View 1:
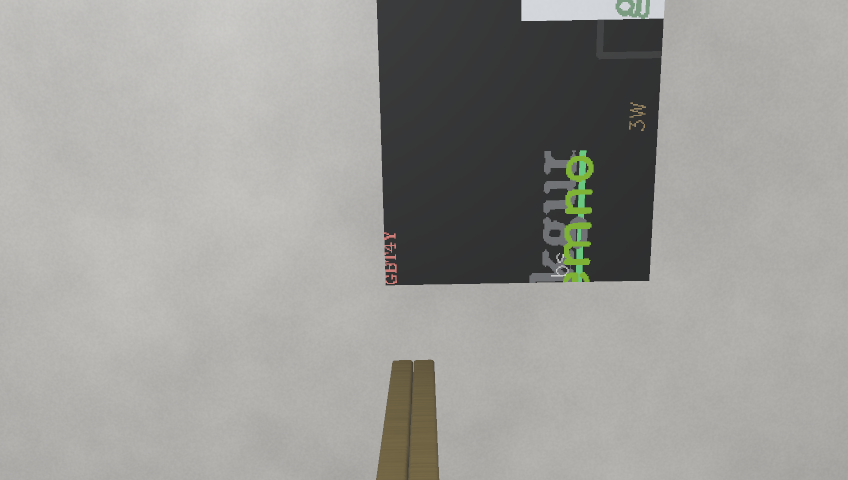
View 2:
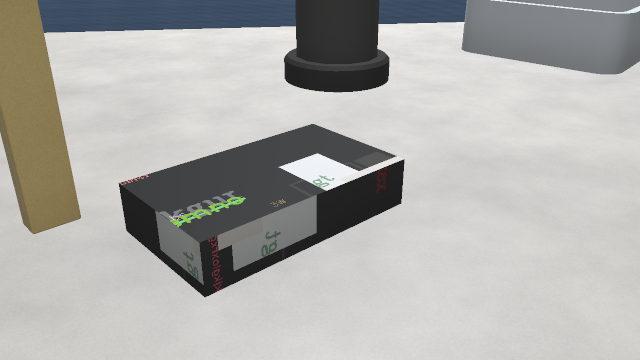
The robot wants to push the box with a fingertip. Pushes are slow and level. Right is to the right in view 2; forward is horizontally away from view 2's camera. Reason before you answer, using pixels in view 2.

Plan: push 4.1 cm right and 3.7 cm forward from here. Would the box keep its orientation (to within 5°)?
Center of mass: (269, 193)
Path: (52, 221) to (177, 181)
Looking along the push, its line passes 2.7 cm left of the center of mass.
Pushing on the left turns it clockwise.
Answer: No.
